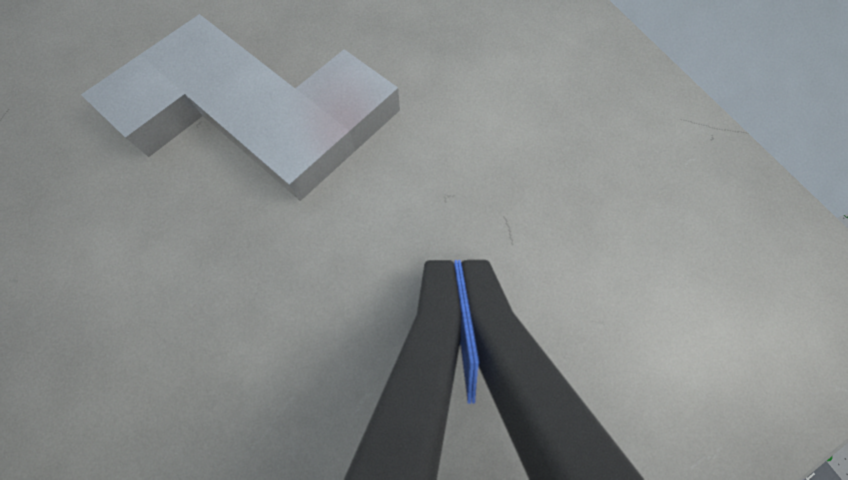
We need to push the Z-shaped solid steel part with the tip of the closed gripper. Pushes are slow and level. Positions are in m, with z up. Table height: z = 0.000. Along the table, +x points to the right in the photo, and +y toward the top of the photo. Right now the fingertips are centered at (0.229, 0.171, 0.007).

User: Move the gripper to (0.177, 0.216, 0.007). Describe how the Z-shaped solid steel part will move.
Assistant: It slides along with almost no turn.
